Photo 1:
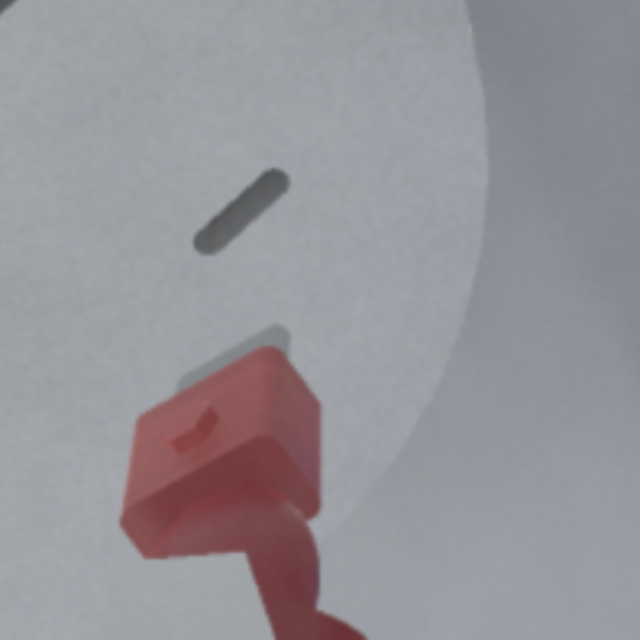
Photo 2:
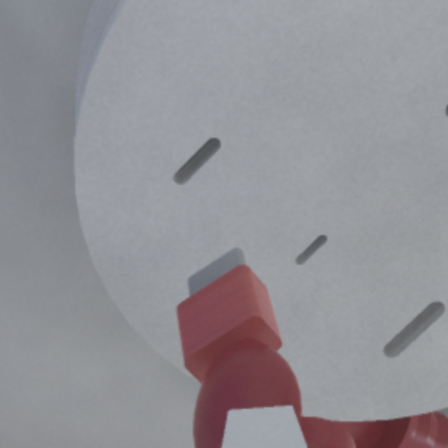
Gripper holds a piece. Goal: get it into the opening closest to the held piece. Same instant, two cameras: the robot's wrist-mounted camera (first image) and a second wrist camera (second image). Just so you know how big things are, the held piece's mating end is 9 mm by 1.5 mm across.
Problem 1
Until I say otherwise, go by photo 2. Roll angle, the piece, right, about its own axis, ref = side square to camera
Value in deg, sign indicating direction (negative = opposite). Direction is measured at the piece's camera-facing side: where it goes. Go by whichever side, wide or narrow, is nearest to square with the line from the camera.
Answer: -25
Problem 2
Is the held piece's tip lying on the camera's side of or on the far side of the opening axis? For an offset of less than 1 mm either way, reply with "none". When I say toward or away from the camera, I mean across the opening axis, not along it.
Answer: Far side
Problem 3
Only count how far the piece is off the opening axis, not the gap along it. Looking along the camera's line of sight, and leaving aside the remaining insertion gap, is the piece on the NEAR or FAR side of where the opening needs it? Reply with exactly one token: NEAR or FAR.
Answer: FAR
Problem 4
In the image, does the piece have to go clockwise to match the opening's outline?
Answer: No.
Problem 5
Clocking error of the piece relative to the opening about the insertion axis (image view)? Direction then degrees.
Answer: CW 12 deg
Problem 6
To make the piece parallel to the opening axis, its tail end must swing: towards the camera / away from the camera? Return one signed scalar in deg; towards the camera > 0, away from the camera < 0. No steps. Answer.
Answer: 3
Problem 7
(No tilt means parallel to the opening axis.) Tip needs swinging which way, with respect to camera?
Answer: Away from the camera.
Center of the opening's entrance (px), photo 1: (241, 212)
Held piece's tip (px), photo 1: (232, 358)
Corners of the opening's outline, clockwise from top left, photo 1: (187, 241), (273, 163), (296, 183), (209, 260)
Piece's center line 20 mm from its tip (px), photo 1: (218, 533)
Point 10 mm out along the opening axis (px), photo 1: (238, 280)
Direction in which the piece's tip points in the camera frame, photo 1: [0.07, -0.28, 0.96]
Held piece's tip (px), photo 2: (214, 265)
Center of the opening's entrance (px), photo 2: (197, 161)
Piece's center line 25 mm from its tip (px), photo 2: (242, 394)
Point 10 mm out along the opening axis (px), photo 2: (203, 192)
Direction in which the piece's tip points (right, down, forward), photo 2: [-0.16, -0.42, 0.89]
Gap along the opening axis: 25.0 mm
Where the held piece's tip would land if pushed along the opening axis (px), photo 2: (197, 178)
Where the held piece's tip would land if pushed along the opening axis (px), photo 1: (241, 178)
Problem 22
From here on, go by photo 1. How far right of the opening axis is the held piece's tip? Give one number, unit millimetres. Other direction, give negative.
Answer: -0.1
